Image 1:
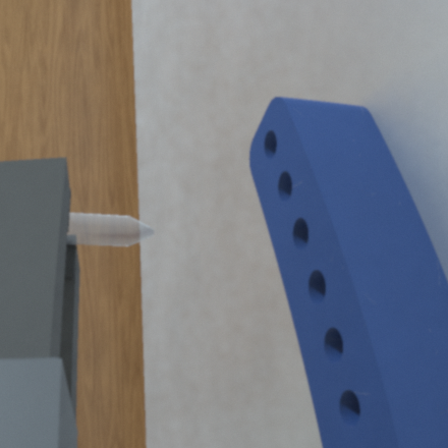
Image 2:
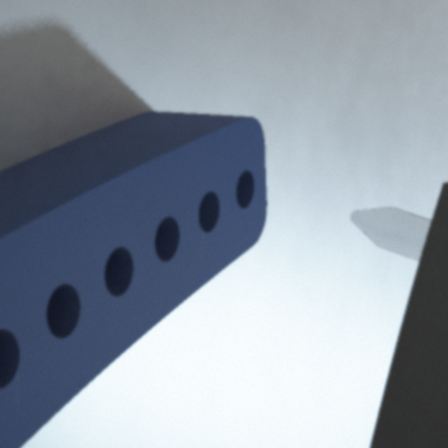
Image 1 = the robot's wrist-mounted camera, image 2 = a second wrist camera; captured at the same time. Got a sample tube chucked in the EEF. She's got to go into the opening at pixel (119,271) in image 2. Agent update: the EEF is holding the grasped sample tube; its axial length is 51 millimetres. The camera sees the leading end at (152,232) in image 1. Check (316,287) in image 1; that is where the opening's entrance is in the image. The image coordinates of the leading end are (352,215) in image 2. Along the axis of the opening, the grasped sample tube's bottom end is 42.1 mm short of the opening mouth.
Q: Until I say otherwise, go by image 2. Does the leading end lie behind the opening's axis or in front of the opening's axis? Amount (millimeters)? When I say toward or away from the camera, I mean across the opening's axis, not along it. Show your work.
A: Image 2: leading end at (352,215), opening at (119,271)
Image 1: leading end at (152,232), opening at (316,287)
Let g be the gap along the axis, d the offset away from image 2's camera, and s the offset downward in image 2
s ≈ -16.7 mm
In image 2 it looks 43.4 mm out along the axis: 0.78 g + 0.62 d + 0.04 s = 43.4
In image 1 it looks -17.5 mm across the axis (down is positive): -1.0 d - 0.03 s = -17.5
Solving: g = 42.2 mm, d = 18.0 mm
Final answer: behind, 18.0 mm

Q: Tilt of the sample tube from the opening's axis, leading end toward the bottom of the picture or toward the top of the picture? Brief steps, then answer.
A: Leading end at (352,215)
10 mm back along its center line: (397,231)
If it were straight, that would be at (399,221)
The difference has a component of 10.2 px toward the bottom of the picture
At about 5.2 px/mm, that's 10.2 / 5.2 = 2.0 mm
Its rear end leans asin(2.0 / 10) = 12° that way, so its leading end points toward the top of the picture
Final answer: up

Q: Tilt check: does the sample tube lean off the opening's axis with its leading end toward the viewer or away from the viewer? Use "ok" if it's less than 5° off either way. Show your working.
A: If it were straight, the sample tube would be seen about 69° from end-on
It's seen about 70° from end-on
Its rear end leans 70 - 69 = 1° away from the viewer, so its leading end points toward the viewer
Final answer: ok
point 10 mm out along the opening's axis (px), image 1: (285,288)
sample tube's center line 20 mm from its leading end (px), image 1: (85,229)
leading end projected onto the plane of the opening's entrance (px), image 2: (179,196)
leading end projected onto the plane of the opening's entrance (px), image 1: (285,231)

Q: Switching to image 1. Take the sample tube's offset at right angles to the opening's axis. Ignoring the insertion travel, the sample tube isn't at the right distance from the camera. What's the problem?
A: It's too far from the camera.

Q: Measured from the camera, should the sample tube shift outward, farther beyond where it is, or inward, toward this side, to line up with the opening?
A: Inward

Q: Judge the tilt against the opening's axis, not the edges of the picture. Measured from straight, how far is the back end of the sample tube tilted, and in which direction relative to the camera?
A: 11°, toward the camera
